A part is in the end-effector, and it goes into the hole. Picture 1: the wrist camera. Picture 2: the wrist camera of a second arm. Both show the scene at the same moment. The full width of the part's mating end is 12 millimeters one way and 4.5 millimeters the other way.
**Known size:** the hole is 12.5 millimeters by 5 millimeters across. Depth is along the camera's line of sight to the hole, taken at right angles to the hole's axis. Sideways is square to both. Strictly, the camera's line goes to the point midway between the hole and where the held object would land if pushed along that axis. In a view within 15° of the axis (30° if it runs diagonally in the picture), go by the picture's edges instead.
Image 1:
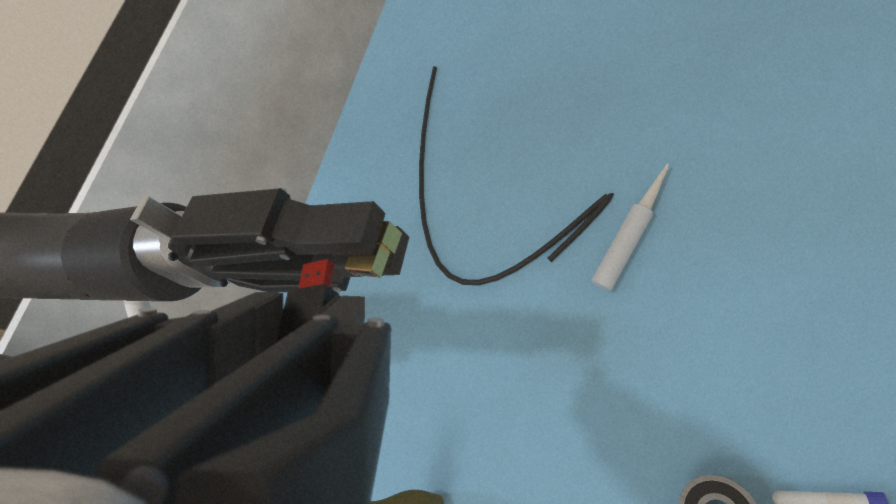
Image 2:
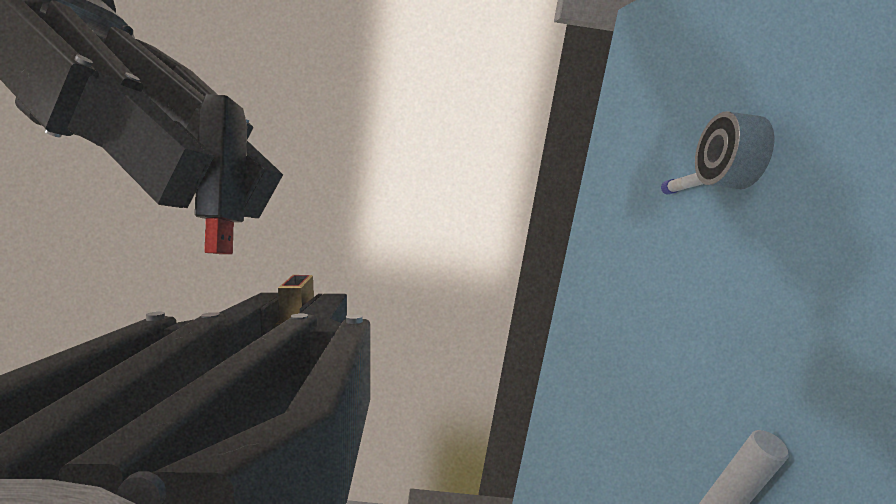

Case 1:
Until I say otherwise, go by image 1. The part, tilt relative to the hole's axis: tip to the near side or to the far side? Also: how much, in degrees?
far side, 11.0°
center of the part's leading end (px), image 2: [218, 253]
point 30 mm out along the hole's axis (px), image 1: [337, 337]
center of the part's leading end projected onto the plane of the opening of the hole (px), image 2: [221, 277]
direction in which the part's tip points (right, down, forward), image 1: [0.04, -0.87, 0.49]
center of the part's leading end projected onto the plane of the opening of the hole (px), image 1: [327, 244]
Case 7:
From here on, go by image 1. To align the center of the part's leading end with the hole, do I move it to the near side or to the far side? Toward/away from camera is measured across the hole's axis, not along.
far side
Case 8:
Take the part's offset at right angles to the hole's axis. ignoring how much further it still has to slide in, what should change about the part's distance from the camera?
make it farther
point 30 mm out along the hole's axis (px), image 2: [291, 194]
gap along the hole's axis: 8.7 mm
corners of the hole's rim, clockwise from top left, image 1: [348, 269], [370, 271], [376, 276], [354, 274]
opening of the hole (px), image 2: [296, 280]
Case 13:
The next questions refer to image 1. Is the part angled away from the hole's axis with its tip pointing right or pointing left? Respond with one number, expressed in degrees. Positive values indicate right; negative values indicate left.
-11.0
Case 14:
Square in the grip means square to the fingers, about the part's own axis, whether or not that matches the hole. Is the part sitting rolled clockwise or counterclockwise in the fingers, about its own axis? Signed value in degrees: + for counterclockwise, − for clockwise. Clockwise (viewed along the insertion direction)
25.9
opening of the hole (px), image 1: [362, 273]
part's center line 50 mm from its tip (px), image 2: [224, 112]
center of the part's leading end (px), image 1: [319, 263]
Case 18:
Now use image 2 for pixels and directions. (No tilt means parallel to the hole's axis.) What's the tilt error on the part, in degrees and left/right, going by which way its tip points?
5.8° left
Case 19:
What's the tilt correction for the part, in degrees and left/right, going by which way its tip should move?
5.8° right
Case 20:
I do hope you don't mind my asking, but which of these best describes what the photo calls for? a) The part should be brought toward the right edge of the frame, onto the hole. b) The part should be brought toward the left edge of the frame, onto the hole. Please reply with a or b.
a
